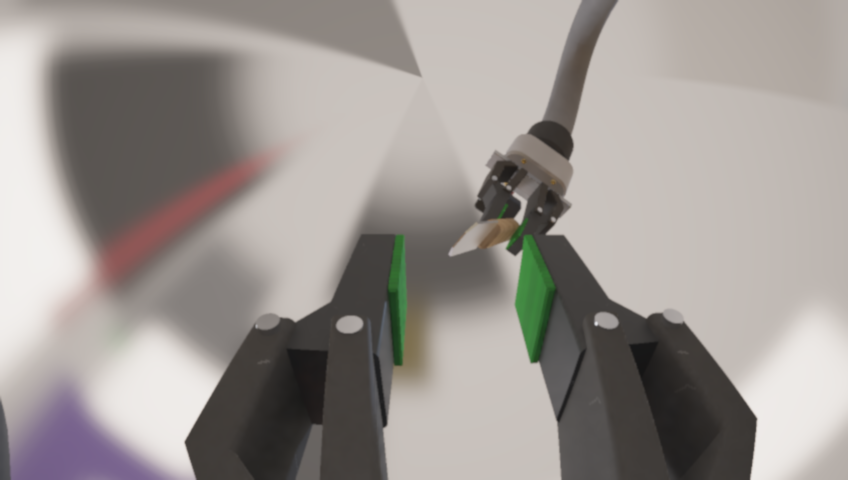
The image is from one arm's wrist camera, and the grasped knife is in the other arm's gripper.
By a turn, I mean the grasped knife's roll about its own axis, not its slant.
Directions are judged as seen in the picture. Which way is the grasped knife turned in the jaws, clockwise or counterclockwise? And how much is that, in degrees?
Clockwise, 6°
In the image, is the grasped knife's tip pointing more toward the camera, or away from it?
Toward
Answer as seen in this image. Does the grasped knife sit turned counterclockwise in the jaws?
No
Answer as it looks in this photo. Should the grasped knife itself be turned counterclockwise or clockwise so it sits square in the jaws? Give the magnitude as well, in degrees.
Counterclockwise, 6°
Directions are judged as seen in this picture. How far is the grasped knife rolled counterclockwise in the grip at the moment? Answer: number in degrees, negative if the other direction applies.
-6
